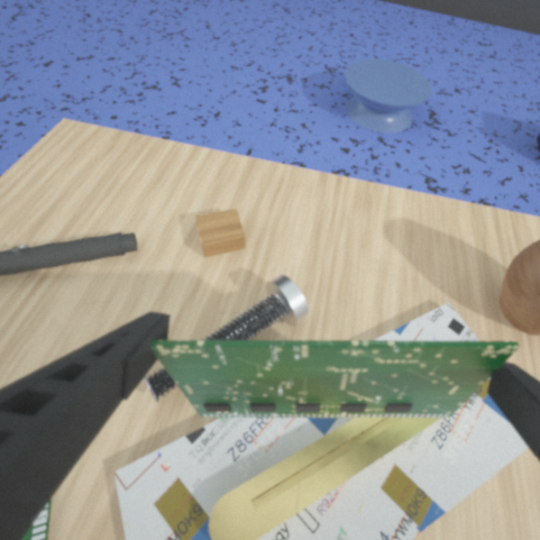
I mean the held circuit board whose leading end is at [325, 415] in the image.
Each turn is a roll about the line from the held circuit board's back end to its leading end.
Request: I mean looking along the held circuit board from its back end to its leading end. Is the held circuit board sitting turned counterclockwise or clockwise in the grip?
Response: counterclockwise
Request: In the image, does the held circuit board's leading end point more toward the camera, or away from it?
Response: away
